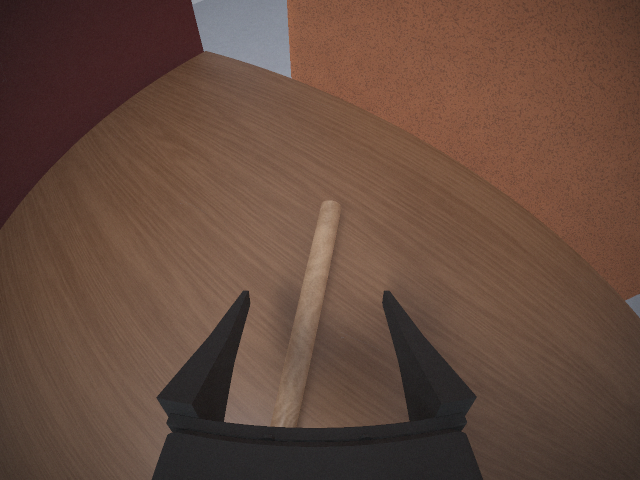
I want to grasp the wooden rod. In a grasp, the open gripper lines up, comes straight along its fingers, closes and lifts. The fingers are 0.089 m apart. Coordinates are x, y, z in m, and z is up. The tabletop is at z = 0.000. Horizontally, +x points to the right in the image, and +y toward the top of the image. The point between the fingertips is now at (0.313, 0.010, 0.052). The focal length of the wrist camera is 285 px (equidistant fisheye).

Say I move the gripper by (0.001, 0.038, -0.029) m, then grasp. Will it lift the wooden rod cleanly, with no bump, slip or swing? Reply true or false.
false

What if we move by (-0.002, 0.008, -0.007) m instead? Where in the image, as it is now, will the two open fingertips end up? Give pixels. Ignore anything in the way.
(250, 288) and (377, 288)

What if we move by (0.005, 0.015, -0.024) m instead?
(264, 286) and (380, 285)
